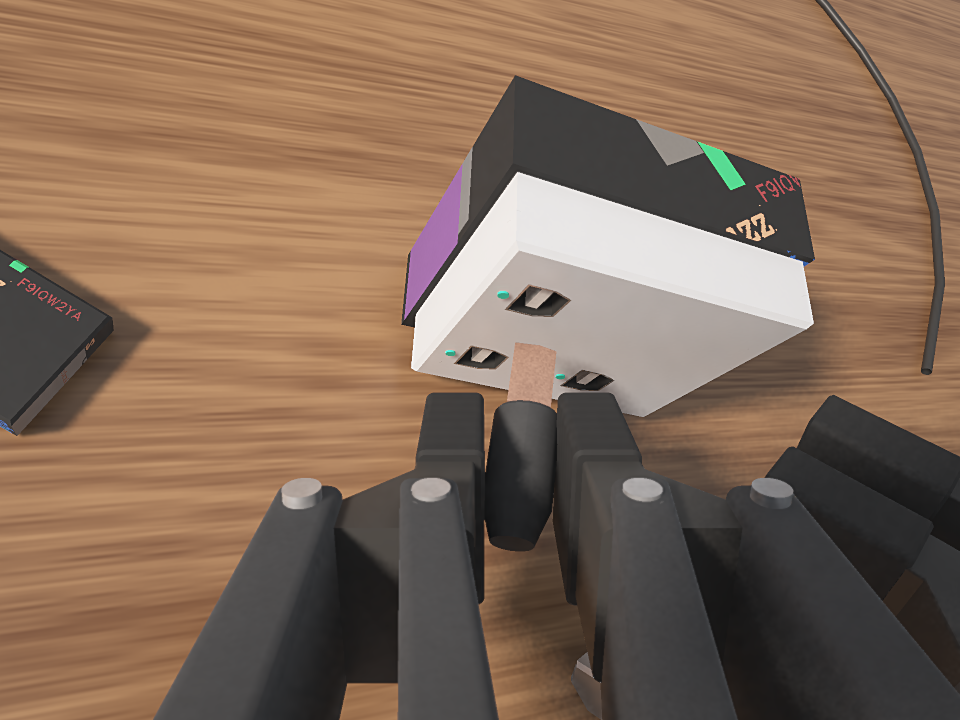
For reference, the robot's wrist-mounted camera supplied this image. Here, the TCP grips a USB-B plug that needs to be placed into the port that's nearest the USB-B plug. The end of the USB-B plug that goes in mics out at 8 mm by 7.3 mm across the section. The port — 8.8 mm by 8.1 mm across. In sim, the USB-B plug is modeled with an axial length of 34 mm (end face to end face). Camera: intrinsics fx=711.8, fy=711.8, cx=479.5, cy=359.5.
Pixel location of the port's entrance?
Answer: (539, 302)

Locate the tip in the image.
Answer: (534, 356)

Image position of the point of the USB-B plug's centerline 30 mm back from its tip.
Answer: (514, 517)

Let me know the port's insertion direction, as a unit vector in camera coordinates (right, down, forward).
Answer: [0.04, -0.90, 0.43]

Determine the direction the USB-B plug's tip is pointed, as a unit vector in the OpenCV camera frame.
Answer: [0.14, -0.84, 0.52]

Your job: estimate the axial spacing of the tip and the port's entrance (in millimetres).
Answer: 6.5 mm

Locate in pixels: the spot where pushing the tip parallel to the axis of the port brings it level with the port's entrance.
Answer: (534, 323)

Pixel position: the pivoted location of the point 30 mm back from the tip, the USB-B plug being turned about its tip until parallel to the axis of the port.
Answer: (533, 525)

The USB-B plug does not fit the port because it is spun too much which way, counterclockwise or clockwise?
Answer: counterclockwise

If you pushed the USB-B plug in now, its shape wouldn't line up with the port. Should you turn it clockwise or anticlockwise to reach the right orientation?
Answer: Turn it clockwise.

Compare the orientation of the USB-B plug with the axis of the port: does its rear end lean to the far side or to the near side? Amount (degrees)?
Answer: Near side, 6.8°

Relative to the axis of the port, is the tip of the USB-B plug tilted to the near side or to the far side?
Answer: Far side

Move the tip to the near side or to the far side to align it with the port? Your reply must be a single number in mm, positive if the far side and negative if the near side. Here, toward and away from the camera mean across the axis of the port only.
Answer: -7.6

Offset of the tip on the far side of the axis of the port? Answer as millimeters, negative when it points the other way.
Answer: 7.6

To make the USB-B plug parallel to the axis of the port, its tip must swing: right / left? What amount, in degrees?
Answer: Left, 5.5°

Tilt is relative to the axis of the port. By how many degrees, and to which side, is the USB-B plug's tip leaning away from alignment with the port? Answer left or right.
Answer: 5.5 degrees, right

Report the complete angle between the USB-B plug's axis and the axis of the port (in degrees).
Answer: 8.7°
